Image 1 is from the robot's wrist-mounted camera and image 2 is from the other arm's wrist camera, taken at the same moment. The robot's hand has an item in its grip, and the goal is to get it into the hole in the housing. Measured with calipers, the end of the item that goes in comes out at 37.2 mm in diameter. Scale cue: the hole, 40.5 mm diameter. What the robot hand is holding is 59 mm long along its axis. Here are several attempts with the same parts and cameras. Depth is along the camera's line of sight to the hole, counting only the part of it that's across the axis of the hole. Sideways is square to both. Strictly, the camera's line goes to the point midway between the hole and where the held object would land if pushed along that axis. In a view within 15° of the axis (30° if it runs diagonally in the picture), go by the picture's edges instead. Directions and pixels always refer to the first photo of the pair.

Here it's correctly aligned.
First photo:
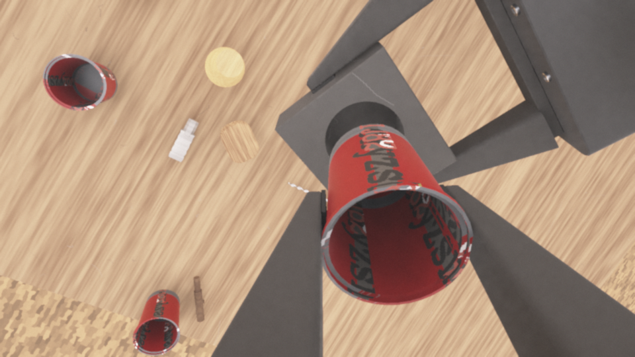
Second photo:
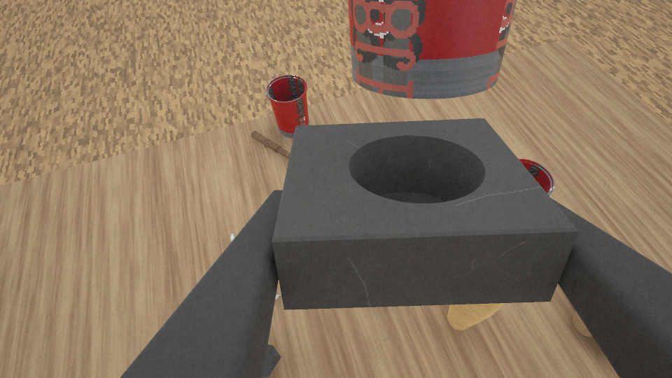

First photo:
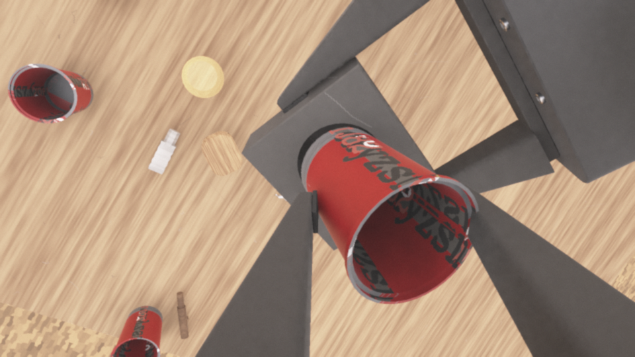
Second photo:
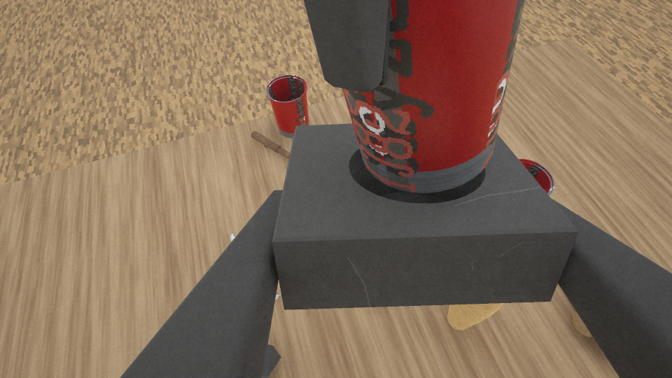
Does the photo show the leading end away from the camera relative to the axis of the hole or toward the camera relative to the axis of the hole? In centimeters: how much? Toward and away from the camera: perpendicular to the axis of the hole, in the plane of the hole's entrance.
toward, 0.2 cm
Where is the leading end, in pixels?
(341, 167)
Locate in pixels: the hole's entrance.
(340, 164)

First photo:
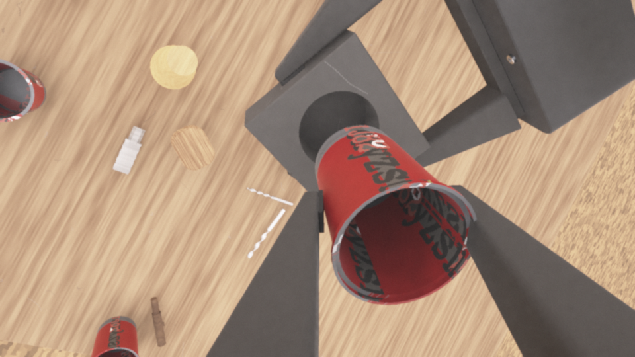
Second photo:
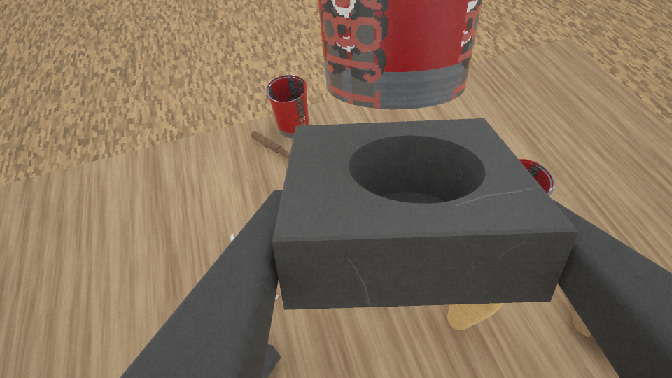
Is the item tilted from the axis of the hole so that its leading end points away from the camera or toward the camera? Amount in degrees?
0 deg
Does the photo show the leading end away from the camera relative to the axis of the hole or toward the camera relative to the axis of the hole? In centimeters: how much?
away, 0.7 cm
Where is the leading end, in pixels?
(356, 165)
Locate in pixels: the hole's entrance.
(339, 131)

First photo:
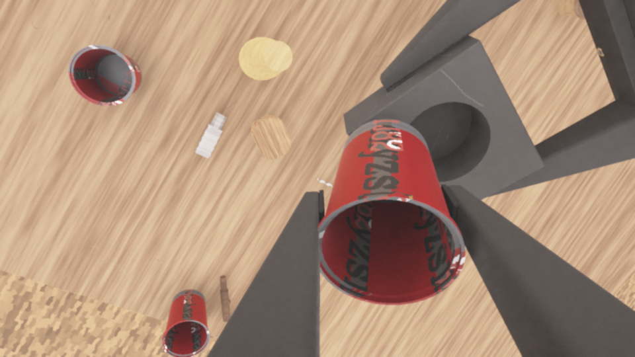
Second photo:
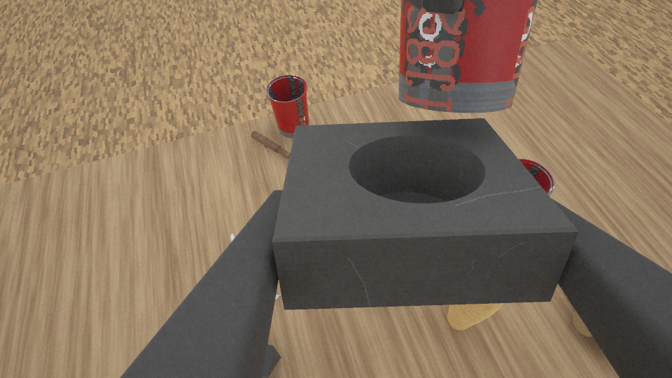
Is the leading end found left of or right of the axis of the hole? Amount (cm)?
left, 2.6 cm
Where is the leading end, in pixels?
(384, 158)
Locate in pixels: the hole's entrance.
(445, 144)
